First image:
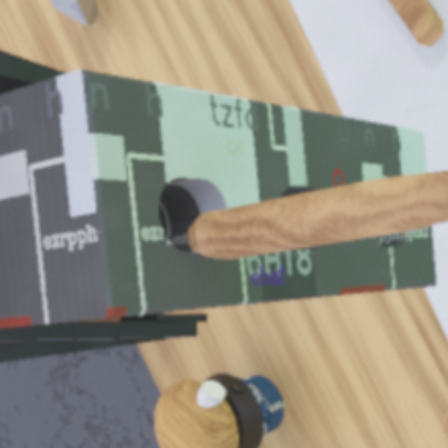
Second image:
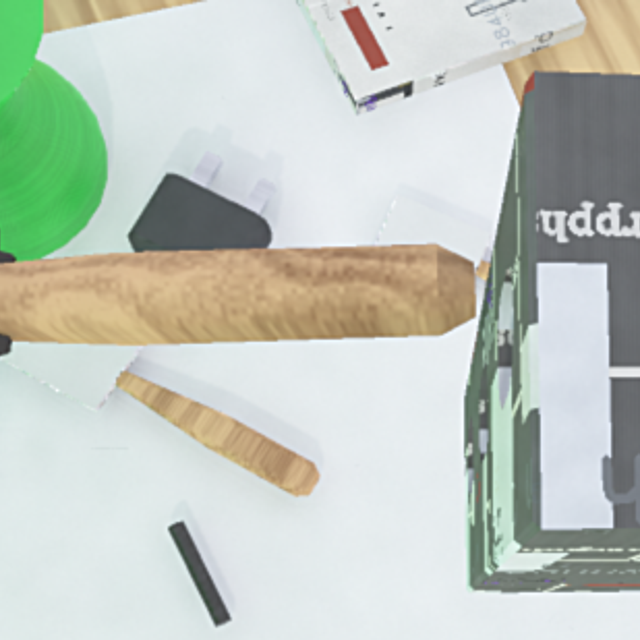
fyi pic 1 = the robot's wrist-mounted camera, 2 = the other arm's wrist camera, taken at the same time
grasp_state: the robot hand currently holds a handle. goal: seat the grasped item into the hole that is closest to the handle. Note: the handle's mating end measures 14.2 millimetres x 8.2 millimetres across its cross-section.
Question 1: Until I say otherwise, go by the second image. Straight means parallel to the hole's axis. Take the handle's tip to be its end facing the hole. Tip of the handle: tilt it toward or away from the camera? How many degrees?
Away, 3°
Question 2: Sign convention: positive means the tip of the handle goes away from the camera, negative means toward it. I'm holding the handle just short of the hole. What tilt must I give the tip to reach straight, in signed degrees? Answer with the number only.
3
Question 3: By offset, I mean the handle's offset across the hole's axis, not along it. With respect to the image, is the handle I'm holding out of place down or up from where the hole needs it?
up
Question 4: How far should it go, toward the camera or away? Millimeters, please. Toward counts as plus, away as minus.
-1 mm
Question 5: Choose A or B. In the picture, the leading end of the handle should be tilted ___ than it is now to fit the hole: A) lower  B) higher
A
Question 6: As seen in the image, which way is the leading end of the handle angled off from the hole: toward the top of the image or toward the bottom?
top
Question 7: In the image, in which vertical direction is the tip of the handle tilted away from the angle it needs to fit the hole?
Up
